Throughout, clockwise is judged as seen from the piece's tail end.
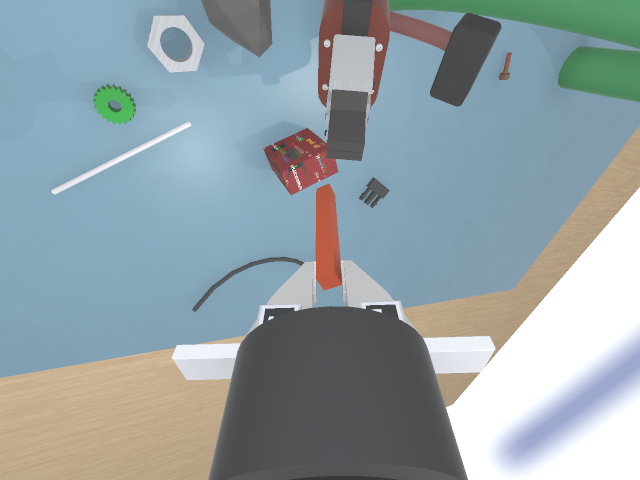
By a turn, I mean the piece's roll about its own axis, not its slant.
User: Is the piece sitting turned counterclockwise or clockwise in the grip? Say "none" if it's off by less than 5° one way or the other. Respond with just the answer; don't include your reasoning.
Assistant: counterclockwise

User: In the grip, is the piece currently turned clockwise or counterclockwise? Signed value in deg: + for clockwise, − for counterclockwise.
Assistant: -22
